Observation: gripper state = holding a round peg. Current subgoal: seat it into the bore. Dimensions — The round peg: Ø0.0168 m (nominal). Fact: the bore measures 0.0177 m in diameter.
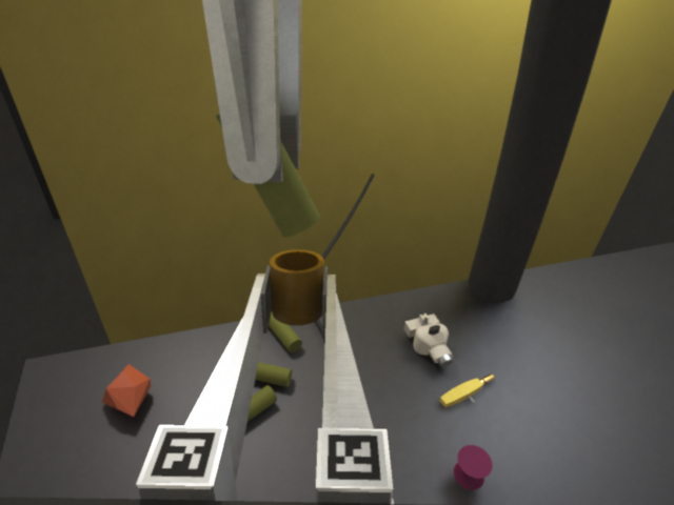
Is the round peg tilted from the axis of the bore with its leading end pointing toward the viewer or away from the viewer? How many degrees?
toward, 6°

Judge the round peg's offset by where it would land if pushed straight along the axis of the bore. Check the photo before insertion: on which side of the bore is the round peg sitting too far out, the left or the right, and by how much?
The right, 2 mm

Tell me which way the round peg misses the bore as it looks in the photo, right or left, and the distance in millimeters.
Right, 2 millimeters

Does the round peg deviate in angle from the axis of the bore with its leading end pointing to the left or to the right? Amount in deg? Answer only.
right, 27°

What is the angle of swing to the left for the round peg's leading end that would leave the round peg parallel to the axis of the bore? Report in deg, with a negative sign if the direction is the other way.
27

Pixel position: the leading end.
[301, 226]

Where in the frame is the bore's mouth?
[296, 260]

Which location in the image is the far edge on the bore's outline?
[296, 251]

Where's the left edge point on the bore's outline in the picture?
[274, 261]

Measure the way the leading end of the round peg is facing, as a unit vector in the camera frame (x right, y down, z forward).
[0.44, 0.84, 0.31]

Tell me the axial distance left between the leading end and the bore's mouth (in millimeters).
14 mm

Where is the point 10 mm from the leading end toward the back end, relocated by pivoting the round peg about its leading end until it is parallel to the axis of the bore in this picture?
[300, 201]

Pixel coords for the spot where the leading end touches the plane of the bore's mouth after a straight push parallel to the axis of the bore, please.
[301, 258]

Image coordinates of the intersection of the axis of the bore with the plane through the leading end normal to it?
[296, 228]
